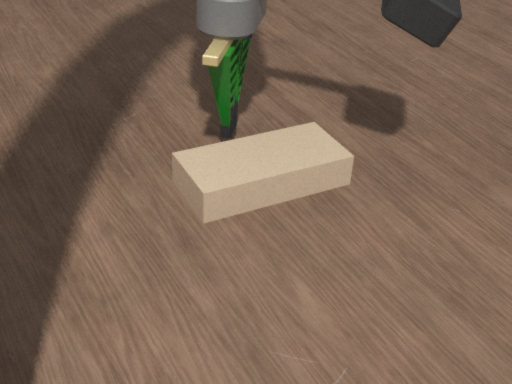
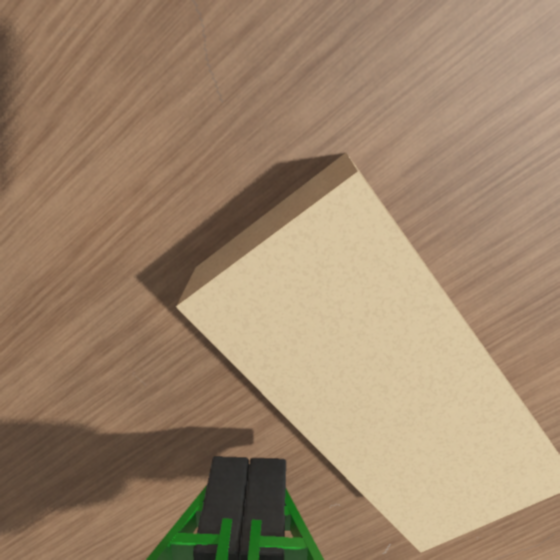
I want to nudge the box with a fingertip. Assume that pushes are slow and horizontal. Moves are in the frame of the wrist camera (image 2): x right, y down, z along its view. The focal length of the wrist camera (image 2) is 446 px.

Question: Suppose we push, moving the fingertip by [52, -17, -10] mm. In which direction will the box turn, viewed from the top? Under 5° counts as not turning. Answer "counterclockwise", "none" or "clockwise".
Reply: counterclockwise

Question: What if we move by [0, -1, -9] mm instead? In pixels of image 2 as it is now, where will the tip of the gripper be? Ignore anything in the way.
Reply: [247, 473]

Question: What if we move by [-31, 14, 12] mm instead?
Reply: [154, 491]

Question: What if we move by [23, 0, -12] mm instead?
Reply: [333, 483]

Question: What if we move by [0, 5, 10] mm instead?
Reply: [251, 469]
